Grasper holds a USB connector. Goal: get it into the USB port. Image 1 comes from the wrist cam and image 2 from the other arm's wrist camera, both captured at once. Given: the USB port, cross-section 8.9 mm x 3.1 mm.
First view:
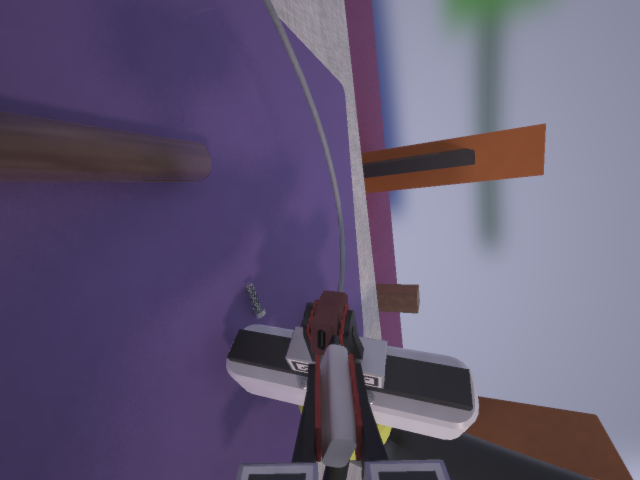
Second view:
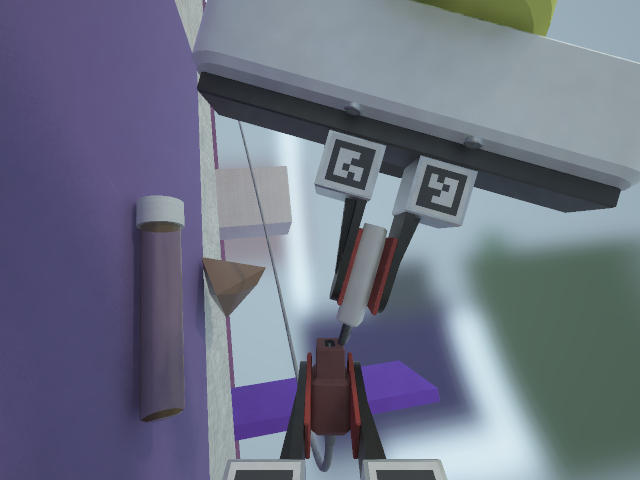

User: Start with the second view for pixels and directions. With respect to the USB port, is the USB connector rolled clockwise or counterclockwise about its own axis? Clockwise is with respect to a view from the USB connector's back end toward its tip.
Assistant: clockwise

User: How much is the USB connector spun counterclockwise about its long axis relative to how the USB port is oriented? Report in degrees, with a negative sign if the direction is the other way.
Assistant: -18

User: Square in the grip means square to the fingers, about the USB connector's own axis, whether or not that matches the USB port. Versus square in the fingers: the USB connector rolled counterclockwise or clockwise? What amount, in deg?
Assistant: 18° clockwise

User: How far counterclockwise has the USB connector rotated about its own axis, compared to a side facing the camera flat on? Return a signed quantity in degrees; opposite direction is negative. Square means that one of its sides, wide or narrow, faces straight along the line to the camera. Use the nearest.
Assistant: -9

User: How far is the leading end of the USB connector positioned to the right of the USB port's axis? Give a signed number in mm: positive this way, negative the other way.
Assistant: 4.3

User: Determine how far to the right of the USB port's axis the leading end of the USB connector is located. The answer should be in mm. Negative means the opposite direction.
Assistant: 4.3

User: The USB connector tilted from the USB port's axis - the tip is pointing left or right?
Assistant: left

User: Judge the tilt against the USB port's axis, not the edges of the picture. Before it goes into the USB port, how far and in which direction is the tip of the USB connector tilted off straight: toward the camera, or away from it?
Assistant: 5° away from the camera

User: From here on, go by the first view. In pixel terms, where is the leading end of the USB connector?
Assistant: (332, 342)

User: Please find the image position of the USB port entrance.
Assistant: (321, 339)

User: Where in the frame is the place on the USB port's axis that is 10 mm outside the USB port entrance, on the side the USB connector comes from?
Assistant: (313, 358)

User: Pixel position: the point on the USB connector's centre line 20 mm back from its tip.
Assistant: (335, 390)

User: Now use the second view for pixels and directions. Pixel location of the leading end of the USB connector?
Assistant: (343, 341)

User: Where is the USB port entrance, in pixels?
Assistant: (329, 343)

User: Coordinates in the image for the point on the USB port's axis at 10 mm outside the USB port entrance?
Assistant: (329, 311)

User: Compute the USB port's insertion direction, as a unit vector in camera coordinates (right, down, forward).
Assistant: [0.00, 1.00, -0.09]

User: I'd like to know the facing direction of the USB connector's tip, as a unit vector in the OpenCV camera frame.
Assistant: [-0.28, 0.96, 0.01]

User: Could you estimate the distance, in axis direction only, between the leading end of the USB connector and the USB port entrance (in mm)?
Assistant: 0.5

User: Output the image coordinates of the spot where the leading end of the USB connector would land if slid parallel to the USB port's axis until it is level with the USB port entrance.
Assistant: (343, 343)

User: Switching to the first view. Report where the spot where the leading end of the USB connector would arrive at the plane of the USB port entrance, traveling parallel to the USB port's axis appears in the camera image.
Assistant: (332, 342)
